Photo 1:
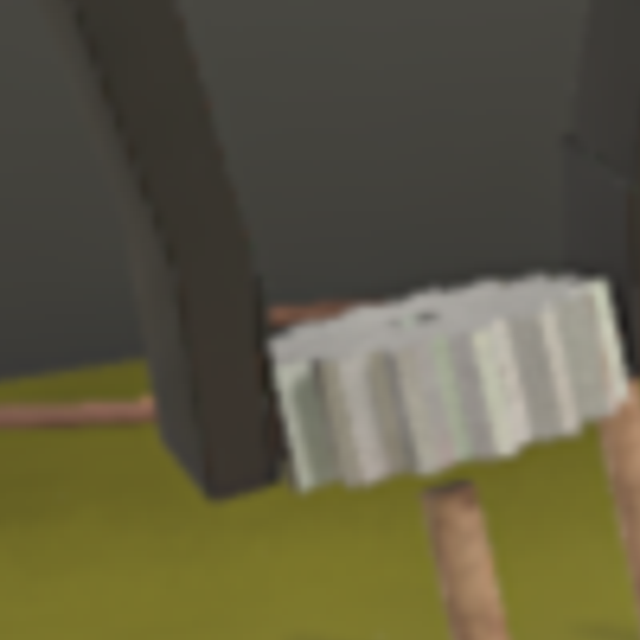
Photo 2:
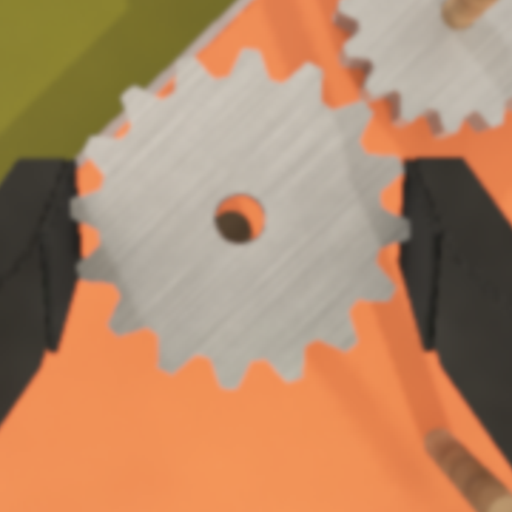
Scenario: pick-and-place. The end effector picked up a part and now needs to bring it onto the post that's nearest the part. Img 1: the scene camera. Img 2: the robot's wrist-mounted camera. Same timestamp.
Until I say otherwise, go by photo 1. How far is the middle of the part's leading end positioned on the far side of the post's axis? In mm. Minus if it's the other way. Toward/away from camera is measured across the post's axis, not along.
1.9
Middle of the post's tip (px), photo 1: (446, 487)
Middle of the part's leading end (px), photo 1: (440, 435)
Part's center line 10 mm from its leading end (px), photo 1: (420, 342)
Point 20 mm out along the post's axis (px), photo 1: (406, 301)
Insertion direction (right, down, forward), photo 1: [0.21, 0.98, 0.04]
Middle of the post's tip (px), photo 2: (231, 231)
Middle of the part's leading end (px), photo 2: (239, 219)
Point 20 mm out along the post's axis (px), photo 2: (229, 232)
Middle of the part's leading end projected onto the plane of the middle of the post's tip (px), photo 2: (239, 220)
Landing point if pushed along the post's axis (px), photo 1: (451, 483)
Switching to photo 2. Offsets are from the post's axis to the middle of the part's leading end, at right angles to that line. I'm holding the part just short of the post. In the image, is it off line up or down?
up
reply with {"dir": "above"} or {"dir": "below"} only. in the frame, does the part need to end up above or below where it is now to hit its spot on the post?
{"dir": "below"}
